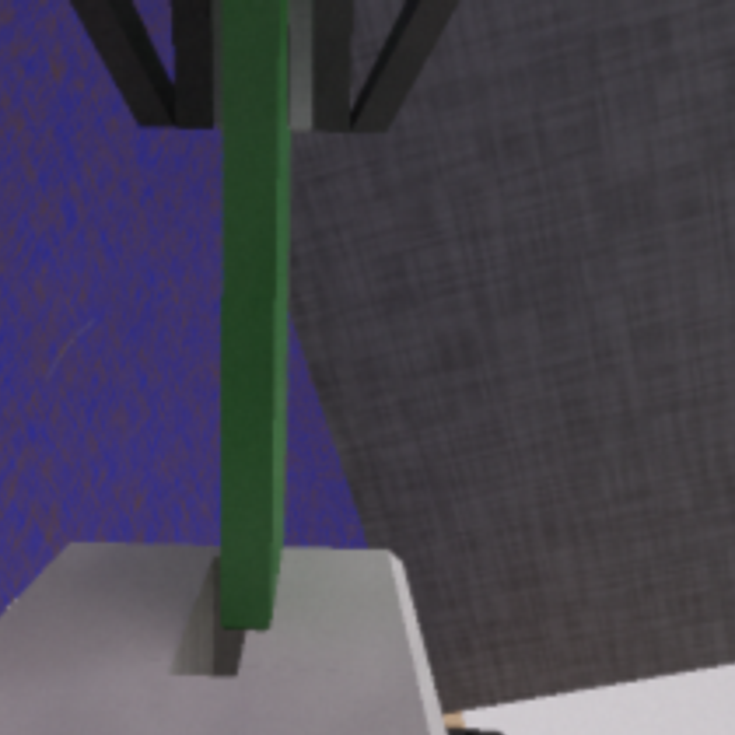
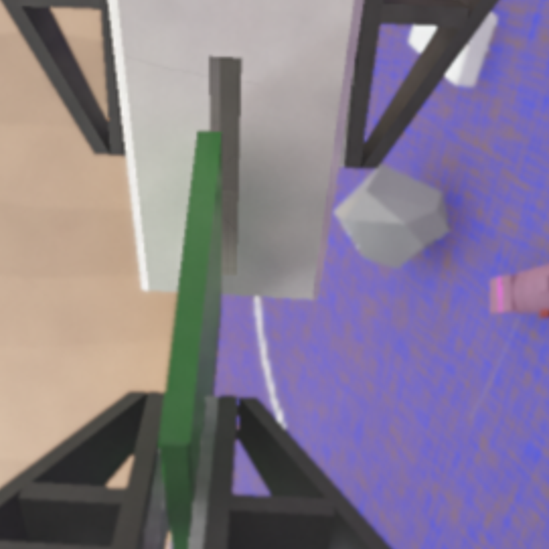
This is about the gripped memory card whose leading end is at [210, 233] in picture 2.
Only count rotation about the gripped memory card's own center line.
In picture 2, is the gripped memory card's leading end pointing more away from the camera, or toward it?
Away
